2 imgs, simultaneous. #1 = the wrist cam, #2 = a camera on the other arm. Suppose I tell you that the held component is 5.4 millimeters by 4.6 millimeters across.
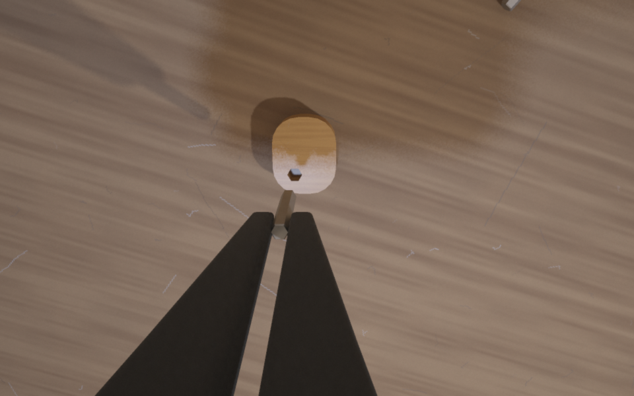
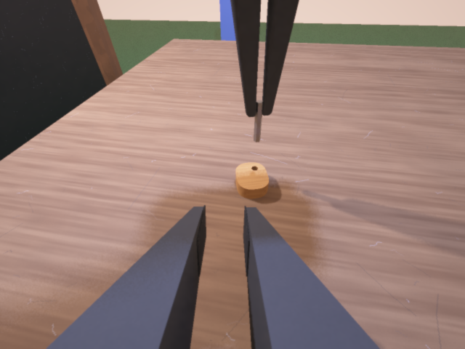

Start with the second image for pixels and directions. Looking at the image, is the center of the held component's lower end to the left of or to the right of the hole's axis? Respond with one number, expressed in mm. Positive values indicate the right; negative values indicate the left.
0.0
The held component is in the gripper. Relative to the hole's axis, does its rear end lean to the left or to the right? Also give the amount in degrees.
0°
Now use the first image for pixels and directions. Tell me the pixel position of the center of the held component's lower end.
(288, 196)
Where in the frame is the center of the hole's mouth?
(294, 174)
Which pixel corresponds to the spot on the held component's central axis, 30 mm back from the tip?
(280, 229)
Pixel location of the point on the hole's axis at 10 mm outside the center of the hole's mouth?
(292, 181)
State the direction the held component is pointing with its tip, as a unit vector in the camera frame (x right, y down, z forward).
[0.02, -0.32, 0.95]
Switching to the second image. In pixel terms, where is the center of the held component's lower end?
(256, 140)
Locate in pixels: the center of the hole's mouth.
(254, 168)
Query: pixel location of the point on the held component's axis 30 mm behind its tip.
(259, 104)
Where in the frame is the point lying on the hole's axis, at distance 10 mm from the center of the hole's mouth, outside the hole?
(255, 159)
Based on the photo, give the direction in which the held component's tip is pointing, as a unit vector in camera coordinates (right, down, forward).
[0.02, 0.72, 0.69]
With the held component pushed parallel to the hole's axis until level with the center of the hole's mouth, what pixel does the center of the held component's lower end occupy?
(254, 168)
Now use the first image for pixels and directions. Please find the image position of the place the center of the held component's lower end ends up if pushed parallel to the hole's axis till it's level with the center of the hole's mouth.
(294, 174)
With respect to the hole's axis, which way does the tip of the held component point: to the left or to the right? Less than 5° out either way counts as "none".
none
